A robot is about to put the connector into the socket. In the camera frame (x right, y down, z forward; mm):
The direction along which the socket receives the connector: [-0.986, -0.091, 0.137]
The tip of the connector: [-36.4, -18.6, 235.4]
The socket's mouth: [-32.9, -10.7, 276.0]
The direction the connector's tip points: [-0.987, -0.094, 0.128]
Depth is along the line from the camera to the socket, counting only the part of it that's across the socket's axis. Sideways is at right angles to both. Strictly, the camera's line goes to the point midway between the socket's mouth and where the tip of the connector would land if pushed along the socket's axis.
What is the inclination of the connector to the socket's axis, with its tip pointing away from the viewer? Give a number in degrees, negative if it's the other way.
-1

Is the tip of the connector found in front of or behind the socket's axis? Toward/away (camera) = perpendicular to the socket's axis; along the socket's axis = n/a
in front

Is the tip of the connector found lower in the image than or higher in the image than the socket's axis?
higher
